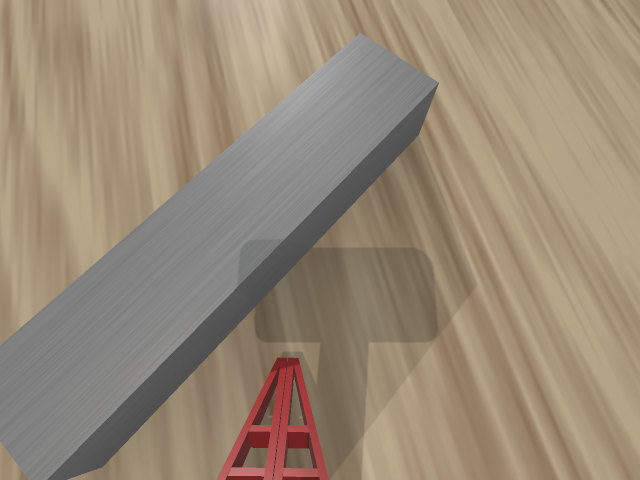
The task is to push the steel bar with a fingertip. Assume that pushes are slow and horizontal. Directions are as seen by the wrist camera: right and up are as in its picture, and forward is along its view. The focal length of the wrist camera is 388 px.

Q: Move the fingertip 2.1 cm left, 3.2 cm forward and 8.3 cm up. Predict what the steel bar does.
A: It slides, and turns counterclockwise by about 15° (seen from above).
